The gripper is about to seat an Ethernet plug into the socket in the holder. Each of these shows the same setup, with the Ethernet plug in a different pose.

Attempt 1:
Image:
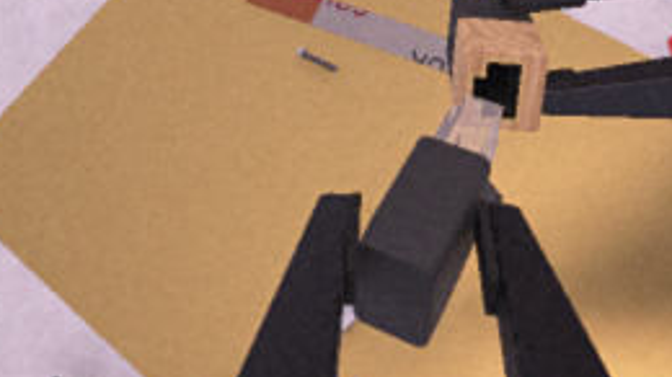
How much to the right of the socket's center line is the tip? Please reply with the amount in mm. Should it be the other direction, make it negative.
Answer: -5

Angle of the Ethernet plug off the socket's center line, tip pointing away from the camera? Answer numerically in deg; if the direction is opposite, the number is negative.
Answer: -7

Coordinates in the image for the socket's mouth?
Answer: x=501, y=90

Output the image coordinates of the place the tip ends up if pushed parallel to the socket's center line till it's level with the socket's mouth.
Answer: x=472, y=80

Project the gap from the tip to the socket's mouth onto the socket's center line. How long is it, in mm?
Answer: 18 mm

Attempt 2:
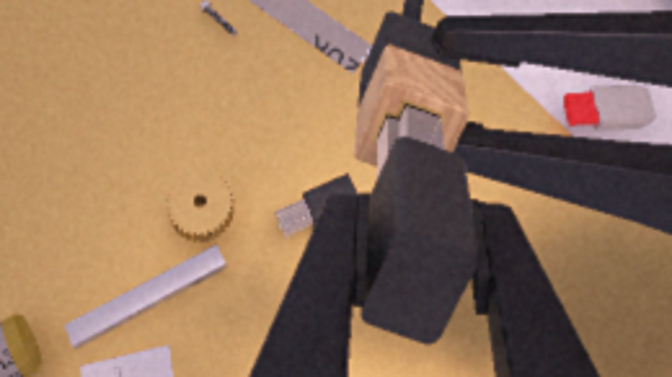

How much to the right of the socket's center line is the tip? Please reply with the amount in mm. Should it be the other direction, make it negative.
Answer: 0

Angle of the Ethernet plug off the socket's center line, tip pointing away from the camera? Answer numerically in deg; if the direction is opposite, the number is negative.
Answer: 0

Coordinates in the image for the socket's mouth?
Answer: x=410, y=136

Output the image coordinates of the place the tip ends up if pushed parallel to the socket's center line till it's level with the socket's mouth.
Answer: x=411, y=136

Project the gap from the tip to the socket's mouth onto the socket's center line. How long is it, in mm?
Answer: 1 mm

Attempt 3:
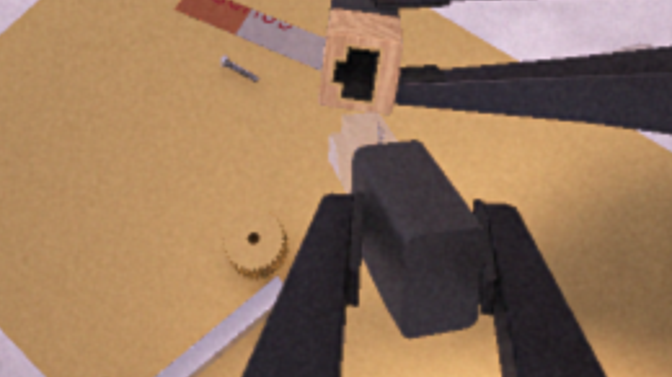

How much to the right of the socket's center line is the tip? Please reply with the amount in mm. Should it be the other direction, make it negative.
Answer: 0

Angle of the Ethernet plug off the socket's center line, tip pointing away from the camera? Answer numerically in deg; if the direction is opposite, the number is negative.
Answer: -2

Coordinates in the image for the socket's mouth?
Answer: x=360, y=74

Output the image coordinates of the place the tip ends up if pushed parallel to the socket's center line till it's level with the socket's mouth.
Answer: x=359, y=74

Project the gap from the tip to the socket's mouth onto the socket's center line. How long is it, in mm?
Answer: 31 mm

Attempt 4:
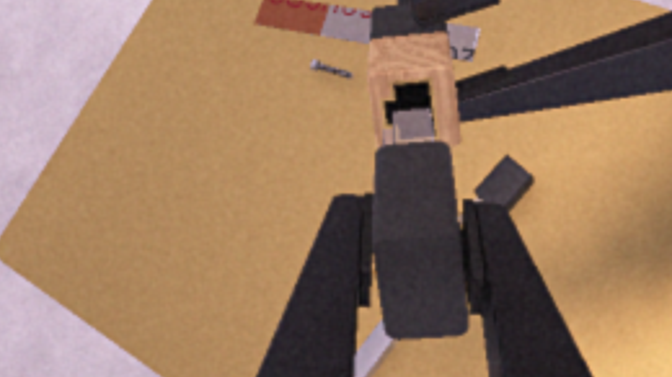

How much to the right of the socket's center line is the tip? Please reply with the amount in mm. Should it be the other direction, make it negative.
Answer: 0

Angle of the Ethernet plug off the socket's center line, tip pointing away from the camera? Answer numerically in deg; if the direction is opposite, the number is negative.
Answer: 0

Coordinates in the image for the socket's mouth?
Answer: x=414, y=110

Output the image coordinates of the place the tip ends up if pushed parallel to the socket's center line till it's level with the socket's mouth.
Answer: x=414, y=111

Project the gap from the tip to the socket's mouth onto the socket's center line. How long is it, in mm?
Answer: 10 mm

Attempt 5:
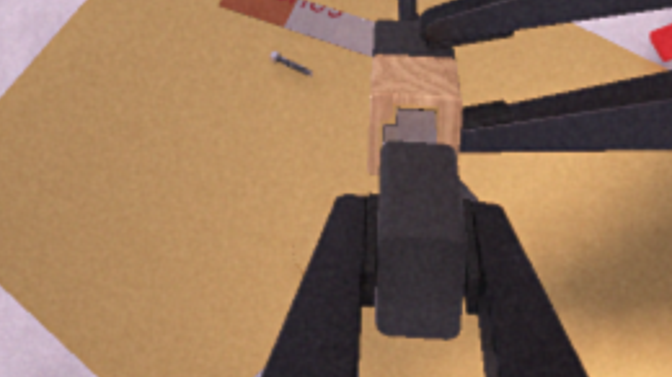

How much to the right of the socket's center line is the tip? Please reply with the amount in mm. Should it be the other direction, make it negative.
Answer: 0

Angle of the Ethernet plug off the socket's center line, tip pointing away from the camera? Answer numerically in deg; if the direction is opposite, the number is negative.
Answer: 0

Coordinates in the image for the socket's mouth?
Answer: x=414, y=138

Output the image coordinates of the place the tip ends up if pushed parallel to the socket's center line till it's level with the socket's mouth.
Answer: x=414, y=138

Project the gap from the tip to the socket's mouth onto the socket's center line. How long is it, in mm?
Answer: 0 mm

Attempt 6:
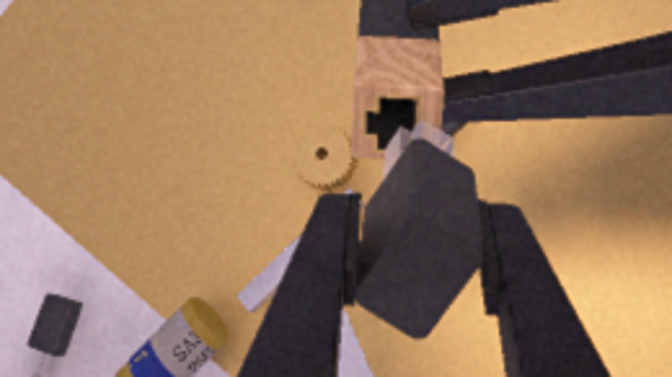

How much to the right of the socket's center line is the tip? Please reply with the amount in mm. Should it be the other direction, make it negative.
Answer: 4

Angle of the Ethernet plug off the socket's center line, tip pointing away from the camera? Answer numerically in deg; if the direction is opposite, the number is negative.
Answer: 15

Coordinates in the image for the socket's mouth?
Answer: x=396, y=124

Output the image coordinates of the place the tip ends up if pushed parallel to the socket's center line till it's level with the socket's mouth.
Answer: x=419, y=136

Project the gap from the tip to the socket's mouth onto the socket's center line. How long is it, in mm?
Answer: 5 mm

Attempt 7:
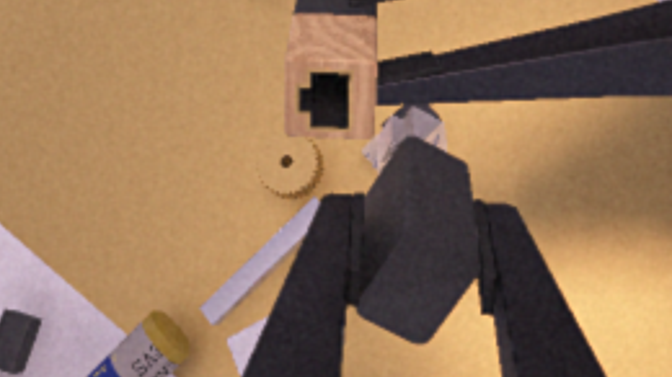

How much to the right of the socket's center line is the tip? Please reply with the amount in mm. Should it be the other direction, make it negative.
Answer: 15

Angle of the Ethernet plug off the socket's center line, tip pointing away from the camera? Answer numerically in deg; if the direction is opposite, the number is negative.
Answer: 7

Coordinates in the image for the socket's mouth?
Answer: x=329, y=100

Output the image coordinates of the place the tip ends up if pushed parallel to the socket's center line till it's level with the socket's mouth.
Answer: x=411, y=134

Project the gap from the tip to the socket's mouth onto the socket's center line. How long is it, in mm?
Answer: 1 mm

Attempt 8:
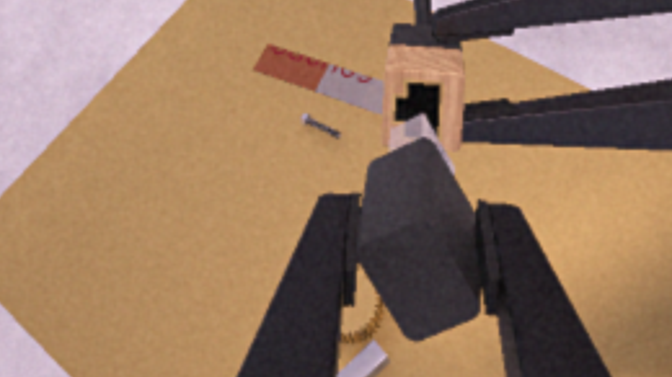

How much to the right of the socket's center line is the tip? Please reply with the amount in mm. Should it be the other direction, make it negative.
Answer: 0

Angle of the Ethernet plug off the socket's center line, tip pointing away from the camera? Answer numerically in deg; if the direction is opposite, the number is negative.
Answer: -3

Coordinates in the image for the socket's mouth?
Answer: x=422, y=110

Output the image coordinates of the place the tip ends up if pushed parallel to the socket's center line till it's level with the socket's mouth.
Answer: x=424, y=103

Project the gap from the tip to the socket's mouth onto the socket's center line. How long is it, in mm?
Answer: 21 mm
